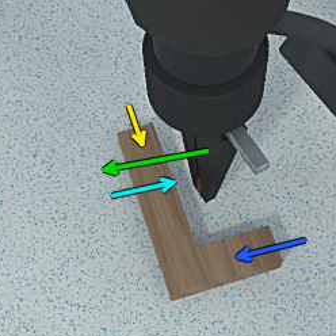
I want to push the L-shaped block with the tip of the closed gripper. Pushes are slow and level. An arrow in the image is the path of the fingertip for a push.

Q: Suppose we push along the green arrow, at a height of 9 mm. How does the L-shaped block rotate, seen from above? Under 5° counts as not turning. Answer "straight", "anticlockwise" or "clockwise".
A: anticlockwise
